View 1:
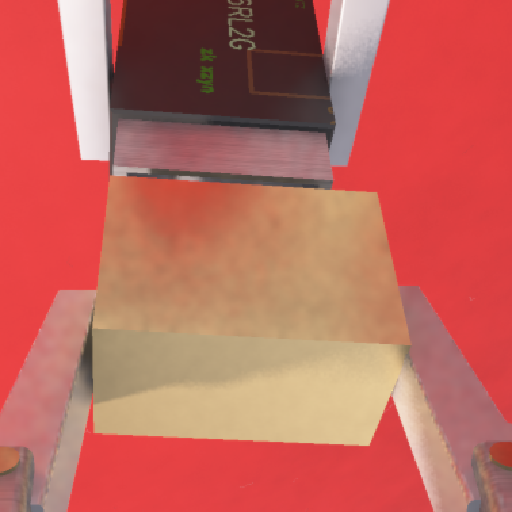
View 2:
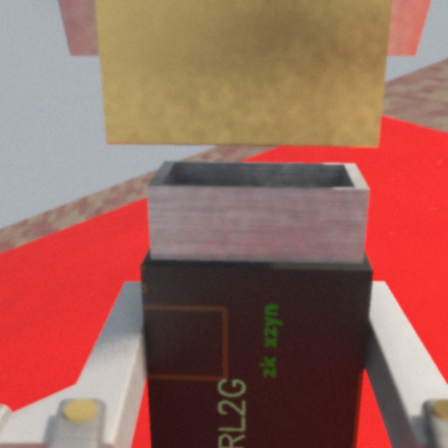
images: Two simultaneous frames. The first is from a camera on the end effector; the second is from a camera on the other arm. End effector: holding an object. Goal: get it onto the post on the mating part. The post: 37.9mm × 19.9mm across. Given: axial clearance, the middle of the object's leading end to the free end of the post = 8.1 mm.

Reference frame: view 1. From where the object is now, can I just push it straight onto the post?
No. Move the object 2.9 mm left and 1.9 mm away from the camera. Then push it straight on.
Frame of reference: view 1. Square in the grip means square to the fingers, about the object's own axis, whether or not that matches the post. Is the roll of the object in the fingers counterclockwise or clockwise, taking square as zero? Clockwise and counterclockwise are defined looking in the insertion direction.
clockwise
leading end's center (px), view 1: (235, 239)
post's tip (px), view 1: (218, 216)
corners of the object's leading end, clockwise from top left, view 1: (110, 174), (376, 191), (344, 295), (109, 282)
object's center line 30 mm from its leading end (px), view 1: (242, 381)
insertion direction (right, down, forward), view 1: [0.00, -0.73, 0.68]
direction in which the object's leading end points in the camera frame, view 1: [0.00, -0.72, 0.69]
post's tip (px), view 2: (258, 173)
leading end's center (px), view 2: (243, 131)
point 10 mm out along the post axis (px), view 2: (259, 118)
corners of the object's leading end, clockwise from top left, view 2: (106, 144), (136, 118), (357, 120), (378, 147)
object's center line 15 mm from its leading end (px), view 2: (244, 40)
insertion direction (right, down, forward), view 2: [0.00, 0.92, 0.39]
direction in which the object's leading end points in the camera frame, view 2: [0.00, 0.92, 0.40]
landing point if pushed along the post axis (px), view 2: (243, 176)
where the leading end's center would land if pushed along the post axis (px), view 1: (234, 207)
